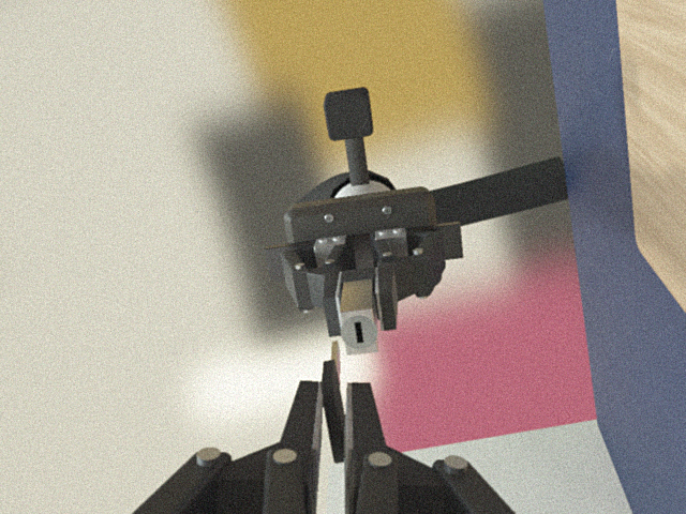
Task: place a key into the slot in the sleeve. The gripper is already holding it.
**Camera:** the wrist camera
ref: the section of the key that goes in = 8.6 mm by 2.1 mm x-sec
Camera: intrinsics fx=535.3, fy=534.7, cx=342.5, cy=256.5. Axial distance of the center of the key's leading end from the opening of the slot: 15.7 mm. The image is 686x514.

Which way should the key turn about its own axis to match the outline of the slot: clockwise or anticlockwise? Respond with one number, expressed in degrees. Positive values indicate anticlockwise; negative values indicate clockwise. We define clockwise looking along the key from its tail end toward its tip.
-1
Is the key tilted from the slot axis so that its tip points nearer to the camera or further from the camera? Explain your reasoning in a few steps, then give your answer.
If it were straight, the key would be seen about 27° from end-on
It's seen about 22° from end-on
Its tail end leans 27 - 22 = 5° nearer to the camera, so its tip points further from the camera
=> further
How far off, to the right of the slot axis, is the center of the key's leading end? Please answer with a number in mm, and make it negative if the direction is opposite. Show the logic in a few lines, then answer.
Tip at x=336, y=348, slot at x=359, y=332
Gap along the axis ≈ 15.7 mm
Pushed straight in, it lands at x=339, y=330
Its miss has a component of 19.8 px to the left
Scale that way ≈ 2.55 px/mm
Offset = 19.8 / 2.55 = 7.8 mm
=> -7.8
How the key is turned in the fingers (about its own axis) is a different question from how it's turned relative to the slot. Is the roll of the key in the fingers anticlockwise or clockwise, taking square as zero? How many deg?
11° anticlockwise
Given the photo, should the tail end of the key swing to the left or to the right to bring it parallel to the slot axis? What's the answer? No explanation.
left
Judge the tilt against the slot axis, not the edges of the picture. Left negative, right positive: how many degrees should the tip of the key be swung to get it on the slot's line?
3°
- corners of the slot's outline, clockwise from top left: x=354, y=322, x=360, y=321, x=364, y=342, x=357, y=343
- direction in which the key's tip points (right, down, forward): [0.00, -0.21, 0.98]
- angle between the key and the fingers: 0°
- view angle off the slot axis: 25°
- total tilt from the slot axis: 6°
